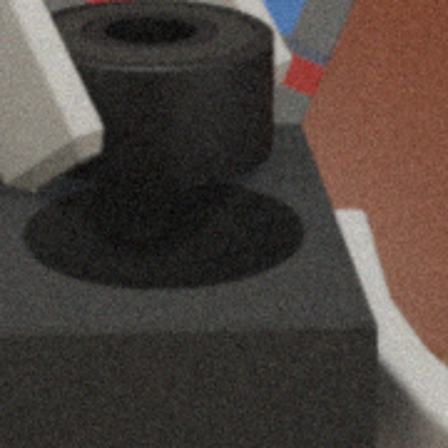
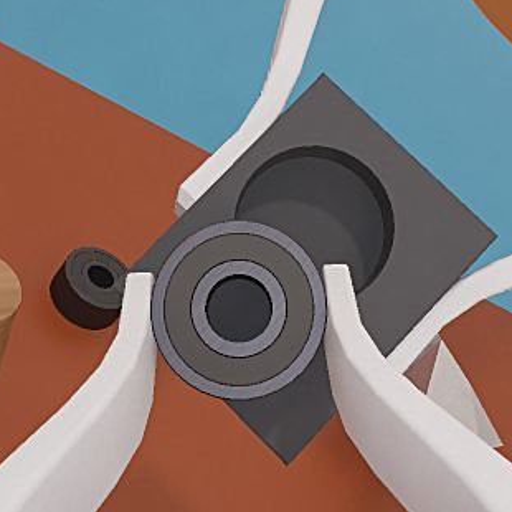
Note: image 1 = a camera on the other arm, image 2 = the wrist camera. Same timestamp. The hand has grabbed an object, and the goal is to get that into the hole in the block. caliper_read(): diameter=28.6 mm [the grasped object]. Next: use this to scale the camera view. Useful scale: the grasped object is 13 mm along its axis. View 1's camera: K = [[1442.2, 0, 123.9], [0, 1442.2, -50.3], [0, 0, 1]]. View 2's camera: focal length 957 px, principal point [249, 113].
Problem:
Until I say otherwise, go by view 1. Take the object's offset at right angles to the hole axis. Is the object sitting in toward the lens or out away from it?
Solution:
out
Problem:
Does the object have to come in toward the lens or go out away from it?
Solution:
in
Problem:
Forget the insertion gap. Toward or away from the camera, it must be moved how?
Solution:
Toward the camera
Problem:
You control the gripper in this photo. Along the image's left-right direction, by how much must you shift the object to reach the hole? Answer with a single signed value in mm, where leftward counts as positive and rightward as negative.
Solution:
-1.3 mm
